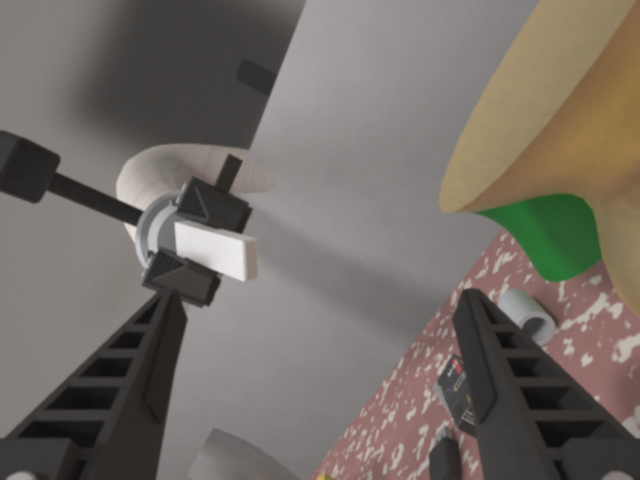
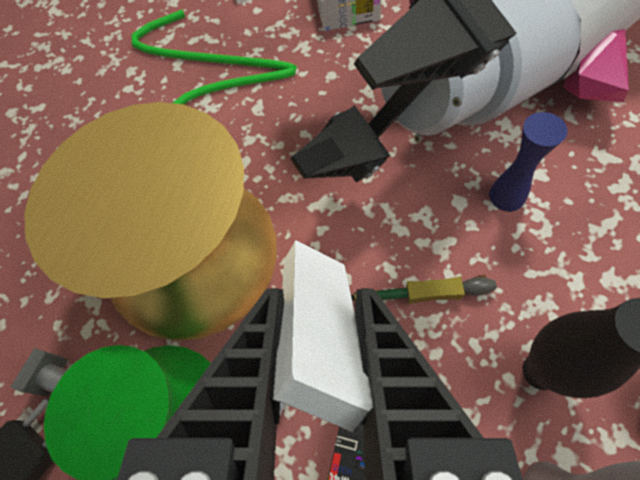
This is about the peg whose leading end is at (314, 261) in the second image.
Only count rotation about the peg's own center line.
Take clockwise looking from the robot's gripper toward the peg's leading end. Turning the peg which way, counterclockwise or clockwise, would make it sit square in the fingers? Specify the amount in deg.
30° counterclockwise

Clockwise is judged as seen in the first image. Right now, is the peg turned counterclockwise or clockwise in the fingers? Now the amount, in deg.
30° counterclockwise

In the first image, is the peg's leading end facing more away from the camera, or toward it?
Toward

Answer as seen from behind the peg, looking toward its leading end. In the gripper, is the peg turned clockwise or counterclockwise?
Clockwise
